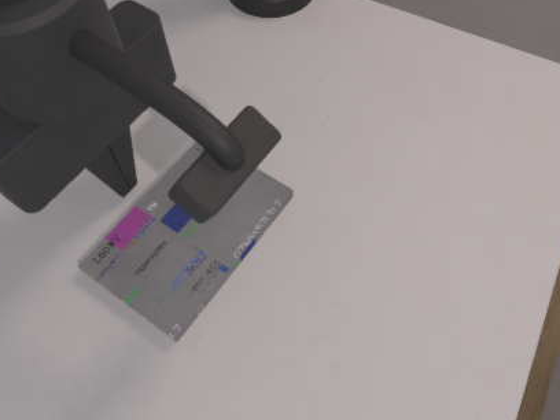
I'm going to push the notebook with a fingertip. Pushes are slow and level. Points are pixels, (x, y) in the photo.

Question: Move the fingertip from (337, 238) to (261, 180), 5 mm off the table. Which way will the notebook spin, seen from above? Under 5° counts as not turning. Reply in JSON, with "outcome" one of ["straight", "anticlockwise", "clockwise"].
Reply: {"outcome": "anticlockwise"}
